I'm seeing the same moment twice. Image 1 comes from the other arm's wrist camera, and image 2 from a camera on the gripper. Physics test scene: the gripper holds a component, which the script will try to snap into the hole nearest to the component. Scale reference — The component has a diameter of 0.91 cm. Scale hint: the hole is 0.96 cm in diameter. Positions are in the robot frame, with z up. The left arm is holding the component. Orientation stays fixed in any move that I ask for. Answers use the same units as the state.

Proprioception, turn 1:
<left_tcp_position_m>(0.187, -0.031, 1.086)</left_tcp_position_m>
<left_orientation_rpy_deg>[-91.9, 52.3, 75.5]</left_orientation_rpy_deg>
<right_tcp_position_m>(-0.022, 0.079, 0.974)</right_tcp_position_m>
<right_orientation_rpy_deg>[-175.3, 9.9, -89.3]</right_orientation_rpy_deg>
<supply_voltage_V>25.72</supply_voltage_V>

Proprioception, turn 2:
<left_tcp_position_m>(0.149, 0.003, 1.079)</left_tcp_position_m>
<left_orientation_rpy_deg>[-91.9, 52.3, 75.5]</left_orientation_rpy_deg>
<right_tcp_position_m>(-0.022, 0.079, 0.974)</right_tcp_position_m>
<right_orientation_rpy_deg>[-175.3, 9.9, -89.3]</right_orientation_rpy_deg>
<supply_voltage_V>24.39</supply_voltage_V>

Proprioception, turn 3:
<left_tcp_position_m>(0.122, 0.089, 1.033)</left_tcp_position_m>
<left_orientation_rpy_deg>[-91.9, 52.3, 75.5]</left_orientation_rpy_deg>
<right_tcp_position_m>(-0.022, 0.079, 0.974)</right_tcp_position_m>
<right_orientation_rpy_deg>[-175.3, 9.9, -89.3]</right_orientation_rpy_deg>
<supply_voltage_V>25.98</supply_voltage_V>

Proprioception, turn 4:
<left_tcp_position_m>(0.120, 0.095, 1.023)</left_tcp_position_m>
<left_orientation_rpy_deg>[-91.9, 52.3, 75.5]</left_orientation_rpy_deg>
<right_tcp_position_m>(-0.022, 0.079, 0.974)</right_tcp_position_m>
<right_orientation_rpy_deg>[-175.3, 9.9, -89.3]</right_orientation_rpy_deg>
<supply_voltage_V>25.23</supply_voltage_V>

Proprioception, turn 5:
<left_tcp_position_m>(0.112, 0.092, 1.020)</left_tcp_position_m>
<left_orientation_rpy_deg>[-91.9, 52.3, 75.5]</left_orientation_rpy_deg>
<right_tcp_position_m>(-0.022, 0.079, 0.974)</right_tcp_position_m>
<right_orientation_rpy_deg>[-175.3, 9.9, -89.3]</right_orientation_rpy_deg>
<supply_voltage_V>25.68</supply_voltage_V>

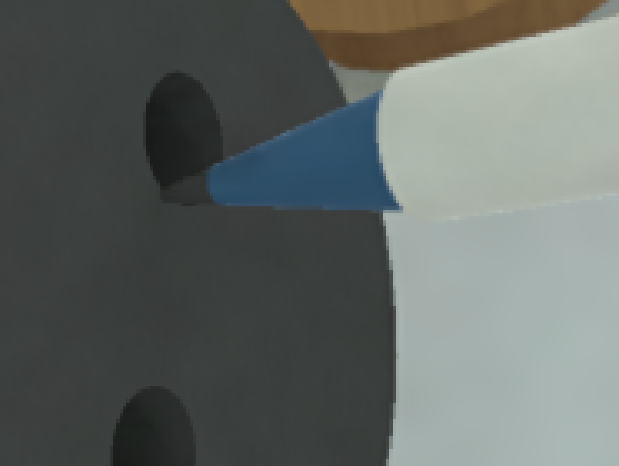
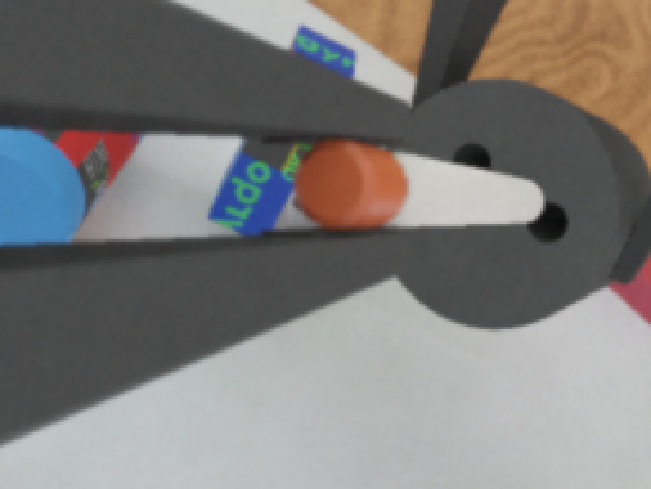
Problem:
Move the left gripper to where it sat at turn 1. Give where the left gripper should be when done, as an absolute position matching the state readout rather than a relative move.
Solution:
(0.187, -0.031, 1.086)
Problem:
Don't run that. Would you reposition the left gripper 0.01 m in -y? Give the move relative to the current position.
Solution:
(0.000, -0.010, 0.000)
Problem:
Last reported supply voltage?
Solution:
25.68 V
